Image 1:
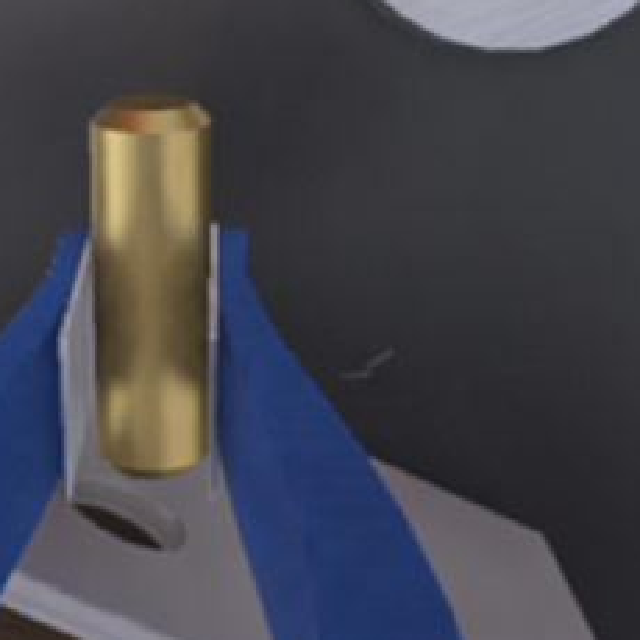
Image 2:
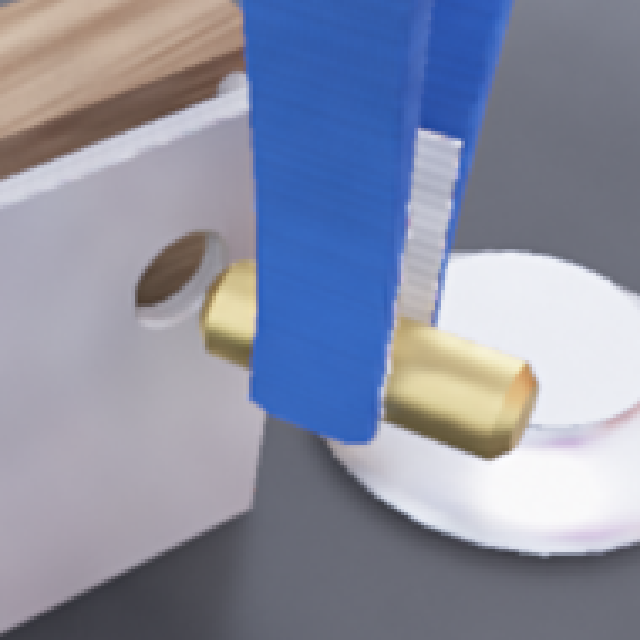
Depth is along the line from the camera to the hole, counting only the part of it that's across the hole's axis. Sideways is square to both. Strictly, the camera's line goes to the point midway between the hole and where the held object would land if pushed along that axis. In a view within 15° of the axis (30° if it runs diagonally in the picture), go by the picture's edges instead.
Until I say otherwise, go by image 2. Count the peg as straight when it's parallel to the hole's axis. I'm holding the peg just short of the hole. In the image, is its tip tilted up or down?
Down
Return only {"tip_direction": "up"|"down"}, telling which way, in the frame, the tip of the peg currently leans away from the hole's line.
{"tip_direction": "down"}
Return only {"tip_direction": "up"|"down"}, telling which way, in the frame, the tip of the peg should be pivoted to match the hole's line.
{"tip_direction": "up"}
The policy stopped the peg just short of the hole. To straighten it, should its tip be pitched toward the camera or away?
Its tip should be pitched away from the camera.
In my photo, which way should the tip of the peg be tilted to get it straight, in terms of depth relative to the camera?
Away from the camera
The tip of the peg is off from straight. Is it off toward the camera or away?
toward
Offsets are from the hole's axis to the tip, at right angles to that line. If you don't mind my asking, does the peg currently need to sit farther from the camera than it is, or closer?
farther
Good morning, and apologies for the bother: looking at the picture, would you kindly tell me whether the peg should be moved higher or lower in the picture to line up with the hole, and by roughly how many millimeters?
Lower, by 1.0 mm
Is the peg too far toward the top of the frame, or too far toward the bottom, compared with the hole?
Too far toward the top
